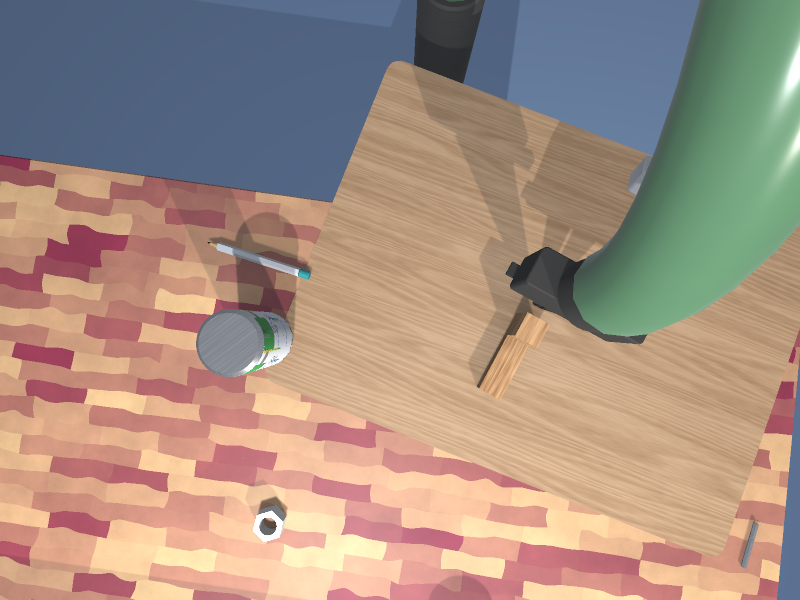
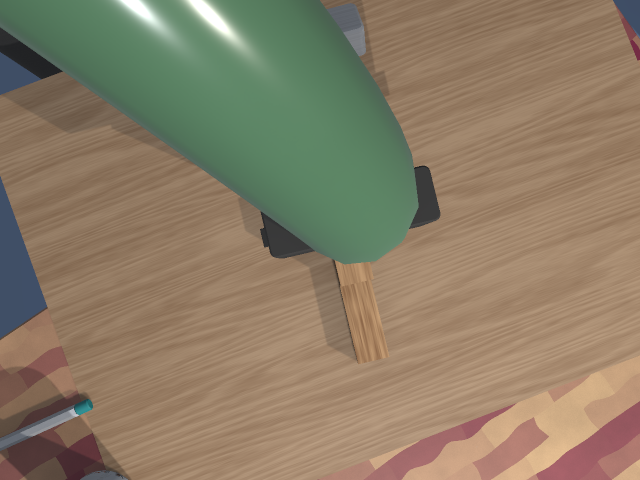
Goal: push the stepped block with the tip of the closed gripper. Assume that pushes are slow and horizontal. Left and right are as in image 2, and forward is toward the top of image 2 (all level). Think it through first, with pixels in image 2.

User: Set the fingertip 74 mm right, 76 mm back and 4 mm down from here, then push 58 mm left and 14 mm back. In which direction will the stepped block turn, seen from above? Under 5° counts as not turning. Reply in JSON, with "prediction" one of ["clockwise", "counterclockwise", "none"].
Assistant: Center of mass: (357, 289)
Path: (423, 310) to (359, 325)
Looking along the push, its line passes 32 mm left of the center of mass.
Pushing on the left turns it clockwise.
Answer: {"prediction": "clockwise"}
